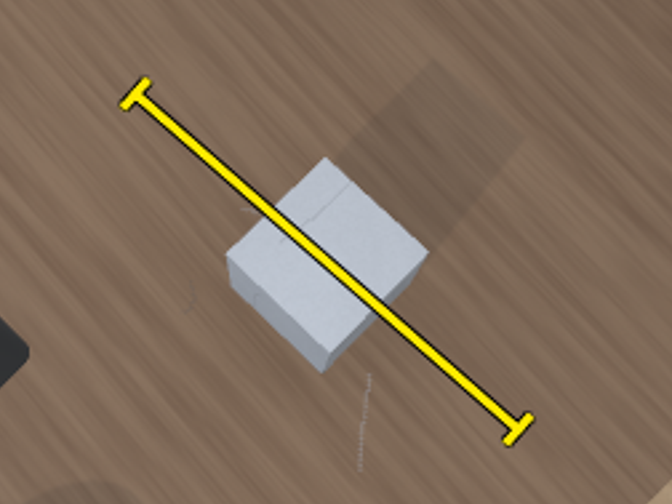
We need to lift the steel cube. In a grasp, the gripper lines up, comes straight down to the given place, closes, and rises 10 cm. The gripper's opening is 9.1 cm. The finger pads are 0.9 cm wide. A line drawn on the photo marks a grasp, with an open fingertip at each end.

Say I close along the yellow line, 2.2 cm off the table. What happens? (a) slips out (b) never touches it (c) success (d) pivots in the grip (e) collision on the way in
c
